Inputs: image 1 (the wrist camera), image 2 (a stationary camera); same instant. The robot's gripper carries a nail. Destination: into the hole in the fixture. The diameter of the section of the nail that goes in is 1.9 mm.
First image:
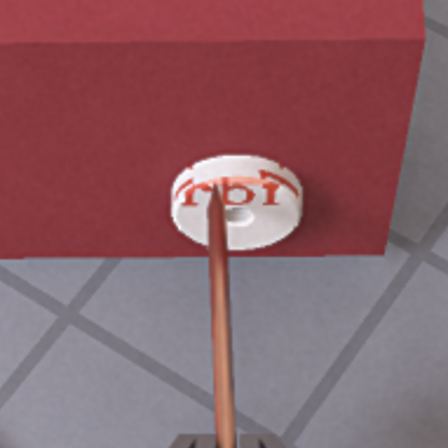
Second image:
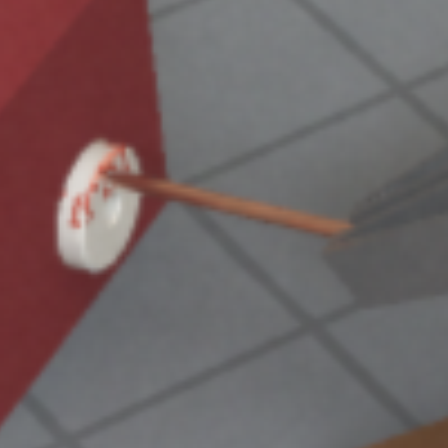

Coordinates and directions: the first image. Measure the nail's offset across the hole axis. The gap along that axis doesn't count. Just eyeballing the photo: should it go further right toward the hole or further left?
It should go further right.
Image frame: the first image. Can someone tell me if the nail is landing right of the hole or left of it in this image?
It's landing left of it.
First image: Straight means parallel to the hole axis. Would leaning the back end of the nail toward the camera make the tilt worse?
No
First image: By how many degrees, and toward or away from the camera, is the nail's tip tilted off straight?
4 degrees, toward the camera.
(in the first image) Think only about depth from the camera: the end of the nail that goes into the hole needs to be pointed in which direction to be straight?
Away from the camera
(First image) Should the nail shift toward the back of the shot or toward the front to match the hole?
Toward the back
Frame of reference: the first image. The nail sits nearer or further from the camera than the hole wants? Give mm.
Nearer, 6.1 mm.
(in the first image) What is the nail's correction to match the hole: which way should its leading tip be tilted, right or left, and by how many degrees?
Right, 2 degrees
